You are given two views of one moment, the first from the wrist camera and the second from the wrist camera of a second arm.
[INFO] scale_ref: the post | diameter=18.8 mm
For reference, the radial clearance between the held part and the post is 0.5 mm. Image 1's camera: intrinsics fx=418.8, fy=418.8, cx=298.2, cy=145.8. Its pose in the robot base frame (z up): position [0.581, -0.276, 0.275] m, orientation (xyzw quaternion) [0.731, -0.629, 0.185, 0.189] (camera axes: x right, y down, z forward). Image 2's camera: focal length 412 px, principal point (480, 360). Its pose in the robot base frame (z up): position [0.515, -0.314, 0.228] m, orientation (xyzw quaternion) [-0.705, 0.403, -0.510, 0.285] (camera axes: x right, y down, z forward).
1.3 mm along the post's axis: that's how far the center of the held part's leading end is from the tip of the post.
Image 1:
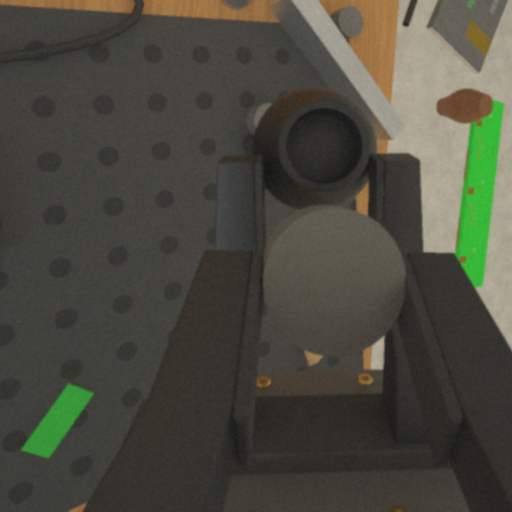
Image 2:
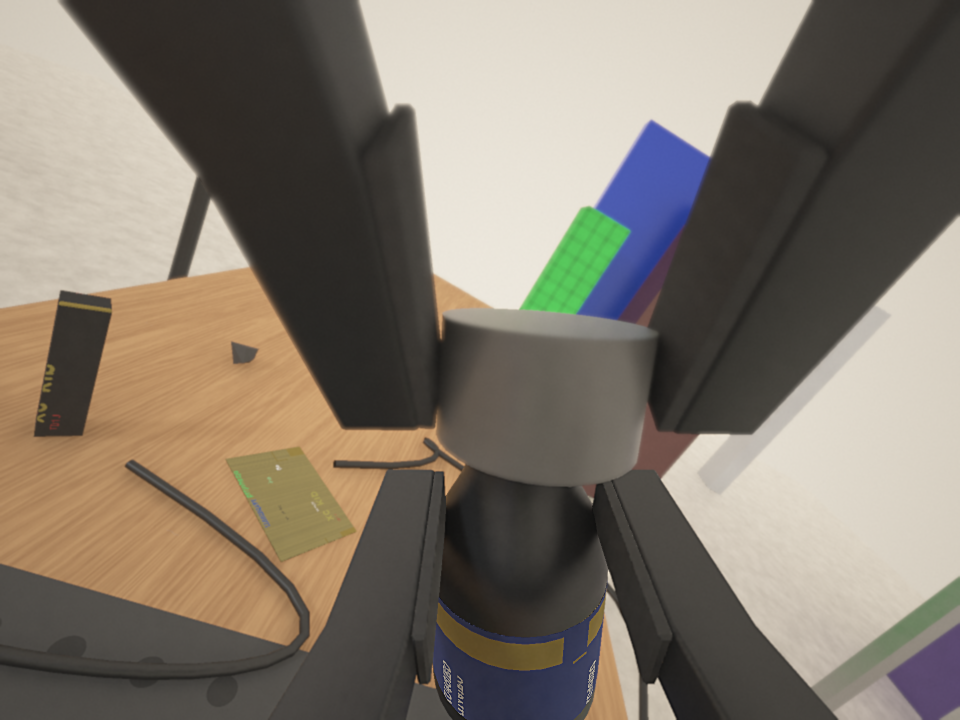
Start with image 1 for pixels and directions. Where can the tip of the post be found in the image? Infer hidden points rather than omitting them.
(324, 145)

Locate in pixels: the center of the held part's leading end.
(322, 265)

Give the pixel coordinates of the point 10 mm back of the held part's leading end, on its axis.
(331, 275)

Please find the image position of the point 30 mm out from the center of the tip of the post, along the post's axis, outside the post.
(343, 138)

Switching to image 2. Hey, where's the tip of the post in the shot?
(521, 382)

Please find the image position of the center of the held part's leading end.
(533, 436)

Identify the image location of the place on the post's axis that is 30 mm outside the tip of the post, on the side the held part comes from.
(527, 202)

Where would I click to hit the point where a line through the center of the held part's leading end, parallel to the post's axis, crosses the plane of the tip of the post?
(533, 446)

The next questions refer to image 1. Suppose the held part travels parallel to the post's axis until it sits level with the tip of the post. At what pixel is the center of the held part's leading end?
(322, 263)

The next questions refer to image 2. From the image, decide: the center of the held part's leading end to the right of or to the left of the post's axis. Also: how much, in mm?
right, 2.0 mm

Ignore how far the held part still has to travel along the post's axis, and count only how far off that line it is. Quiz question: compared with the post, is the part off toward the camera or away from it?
Toward it

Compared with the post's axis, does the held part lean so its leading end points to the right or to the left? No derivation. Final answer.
left

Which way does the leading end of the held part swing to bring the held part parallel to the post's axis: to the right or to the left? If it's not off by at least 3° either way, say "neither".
right

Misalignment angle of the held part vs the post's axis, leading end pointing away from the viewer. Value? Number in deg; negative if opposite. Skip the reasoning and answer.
-4

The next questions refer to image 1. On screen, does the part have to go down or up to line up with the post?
Up

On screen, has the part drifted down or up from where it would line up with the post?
Down
